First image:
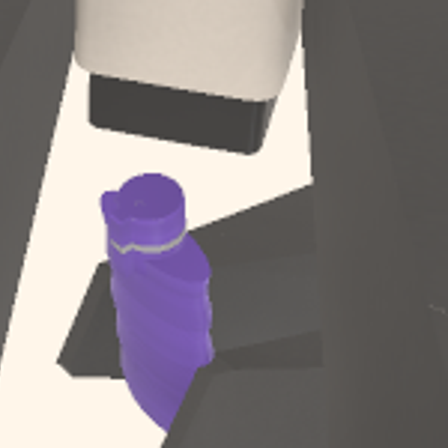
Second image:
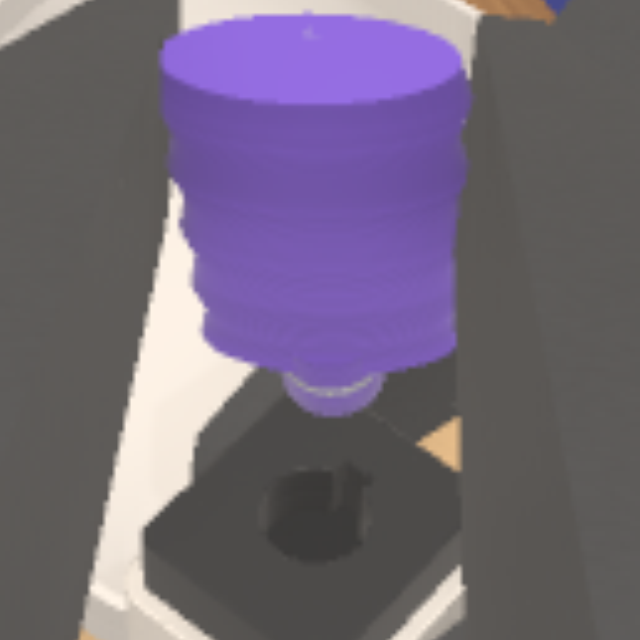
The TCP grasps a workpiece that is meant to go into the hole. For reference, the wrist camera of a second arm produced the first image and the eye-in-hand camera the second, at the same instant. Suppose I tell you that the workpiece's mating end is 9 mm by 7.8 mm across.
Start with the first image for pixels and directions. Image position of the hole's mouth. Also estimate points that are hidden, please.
(192,93)
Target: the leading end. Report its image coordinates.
(149,196)
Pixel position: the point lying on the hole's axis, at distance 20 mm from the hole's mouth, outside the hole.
(182,233)
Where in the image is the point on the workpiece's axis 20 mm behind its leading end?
(159,305)
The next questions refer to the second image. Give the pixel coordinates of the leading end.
(333,370)
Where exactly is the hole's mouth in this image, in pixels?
(314,514)
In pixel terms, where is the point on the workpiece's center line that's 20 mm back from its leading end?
(324,249)
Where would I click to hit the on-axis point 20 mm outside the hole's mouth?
(326,370)
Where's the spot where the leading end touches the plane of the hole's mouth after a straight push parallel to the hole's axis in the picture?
(327,450)
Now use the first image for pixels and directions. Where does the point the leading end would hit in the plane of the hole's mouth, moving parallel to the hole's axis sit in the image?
(154,112)
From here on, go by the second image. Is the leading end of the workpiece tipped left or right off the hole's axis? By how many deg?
right, 4°
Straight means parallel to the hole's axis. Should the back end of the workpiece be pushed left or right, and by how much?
Right, 4°
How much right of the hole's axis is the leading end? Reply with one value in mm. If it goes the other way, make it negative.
+1
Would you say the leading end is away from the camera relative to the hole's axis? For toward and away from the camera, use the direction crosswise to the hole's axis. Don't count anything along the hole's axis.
yes
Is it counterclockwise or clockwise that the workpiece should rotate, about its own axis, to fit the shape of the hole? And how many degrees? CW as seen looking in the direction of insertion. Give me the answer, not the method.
clockwise, 37°
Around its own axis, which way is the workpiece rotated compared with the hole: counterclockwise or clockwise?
counterclockwise
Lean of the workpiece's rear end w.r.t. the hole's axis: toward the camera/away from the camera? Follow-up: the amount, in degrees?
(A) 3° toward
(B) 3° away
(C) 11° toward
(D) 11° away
C
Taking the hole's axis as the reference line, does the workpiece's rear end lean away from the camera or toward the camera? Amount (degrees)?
toward, 11°
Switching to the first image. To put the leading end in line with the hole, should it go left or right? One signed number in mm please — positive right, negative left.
+4
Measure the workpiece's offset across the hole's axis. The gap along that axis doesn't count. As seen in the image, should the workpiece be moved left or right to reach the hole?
Right
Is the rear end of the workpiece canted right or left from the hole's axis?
right
